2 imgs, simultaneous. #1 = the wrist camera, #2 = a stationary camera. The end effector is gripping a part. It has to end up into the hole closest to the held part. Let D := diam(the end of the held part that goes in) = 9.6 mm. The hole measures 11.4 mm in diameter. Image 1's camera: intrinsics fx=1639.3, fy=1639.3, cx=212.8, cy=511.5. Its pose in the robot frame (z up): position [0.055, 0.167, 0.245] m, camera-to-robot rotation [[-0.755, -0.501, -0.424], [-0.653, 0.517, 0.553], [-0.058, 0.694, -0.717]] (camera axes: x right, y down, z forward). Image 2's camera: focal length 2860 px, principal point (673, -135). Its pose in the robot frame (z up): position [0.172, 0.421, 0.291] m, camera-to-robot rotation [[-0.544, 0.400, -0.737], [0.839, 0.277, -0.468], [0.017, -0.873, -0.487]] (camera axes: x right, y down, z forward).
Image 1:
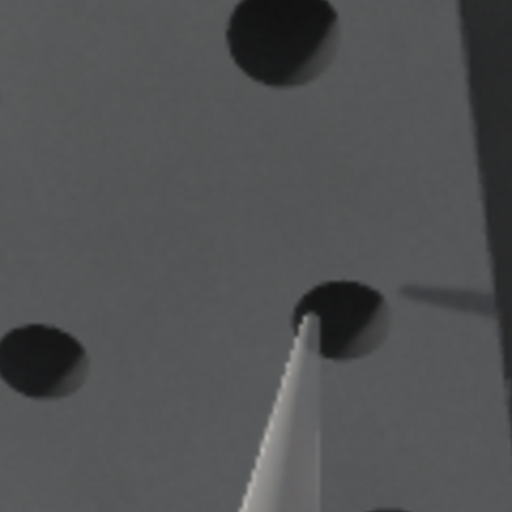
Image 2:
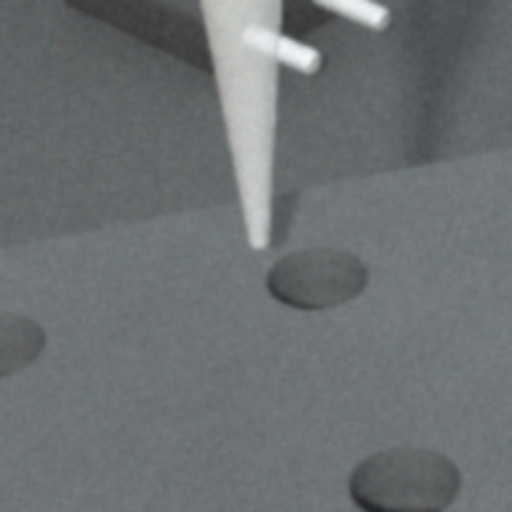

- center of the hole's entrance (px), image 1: (342, 321)
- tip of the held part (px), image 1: (311, 320)
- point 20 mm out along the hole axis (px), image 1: (342, 436)
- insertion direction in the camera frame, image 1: [0.06, -0.69, 0.72]
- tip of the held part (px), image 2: (259, 242)
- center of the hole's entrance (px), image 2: (317, 278)
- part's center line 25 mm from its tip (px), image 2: (246, 61)
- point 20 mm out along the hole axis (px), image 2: (309, 130)
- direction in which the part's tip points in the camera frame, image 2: [-0.03, 0.83, 0.56]
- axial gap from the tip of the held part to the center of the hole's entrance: 8.1 mm
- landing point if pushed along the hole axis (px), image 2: (263, 302)
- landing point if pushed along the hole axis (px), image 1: (312, 276)
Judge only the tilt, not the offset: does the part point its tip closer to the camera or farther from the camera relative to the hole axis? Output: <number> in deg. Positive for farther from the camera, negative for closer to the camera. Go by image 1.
0
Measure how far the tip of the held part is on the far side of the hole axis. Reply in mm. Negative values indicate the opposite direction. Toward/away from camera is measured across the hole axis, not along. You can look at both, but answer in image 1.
-6.2
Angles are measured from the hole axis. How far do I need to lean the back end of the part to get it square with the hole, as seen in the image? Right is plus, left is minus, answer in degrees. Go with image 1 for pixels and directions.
5°
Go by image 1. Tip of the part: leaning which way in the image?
Right
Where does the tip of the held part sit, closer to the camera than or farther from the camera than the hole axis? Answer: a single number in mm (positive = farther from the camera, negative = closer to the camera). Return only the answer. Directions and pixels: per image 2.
-3.5
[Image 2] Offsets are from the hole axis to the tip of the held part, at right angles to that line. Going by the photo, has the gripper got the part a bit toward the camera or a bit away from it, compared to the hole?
A bit toward the camera, 3.5 mm.
